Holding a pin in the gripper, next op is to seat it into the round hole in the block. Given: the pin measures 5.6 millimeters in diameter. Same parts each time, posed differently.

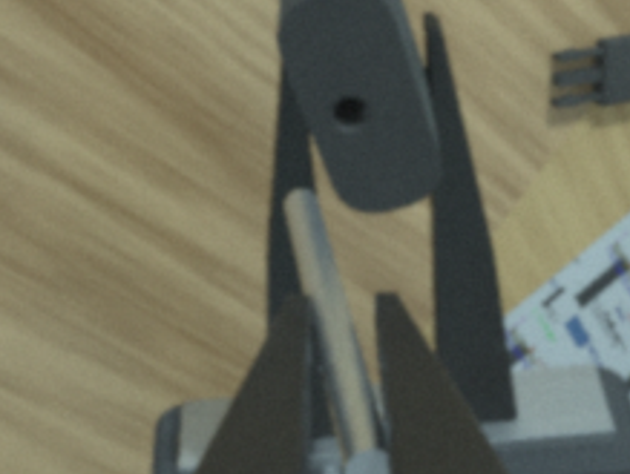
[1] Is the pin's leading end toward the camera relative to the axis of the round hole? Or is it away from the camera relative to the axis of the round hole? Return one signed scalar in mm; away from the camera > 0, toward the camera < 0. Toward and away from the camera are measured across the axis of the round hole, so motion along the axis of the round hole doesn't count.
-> 7
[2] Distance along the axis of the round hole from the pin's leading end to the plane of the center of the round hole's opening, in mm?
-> 18 mm

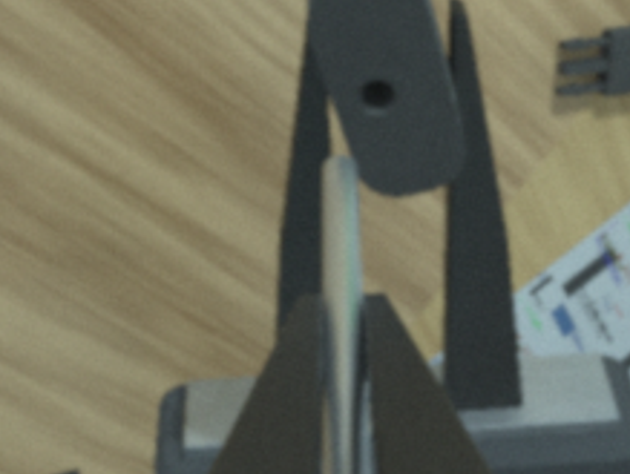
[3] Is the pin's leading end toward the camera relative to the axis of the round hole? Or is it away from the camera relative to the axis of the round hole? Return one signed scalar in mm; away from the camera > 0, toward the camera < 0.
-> 3
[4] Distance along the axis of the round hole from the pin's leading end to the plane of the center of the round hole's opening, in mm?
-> 19 mm

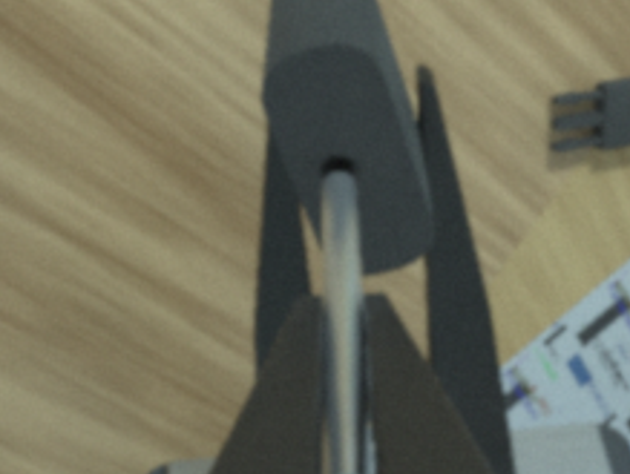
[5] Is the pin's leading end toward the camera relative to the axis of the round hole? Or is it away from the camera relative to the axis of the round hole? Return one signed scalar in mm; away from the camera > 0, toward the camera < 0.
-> 0
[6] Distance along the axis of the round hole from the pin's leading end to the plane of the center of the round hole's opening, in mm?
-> 4 mm
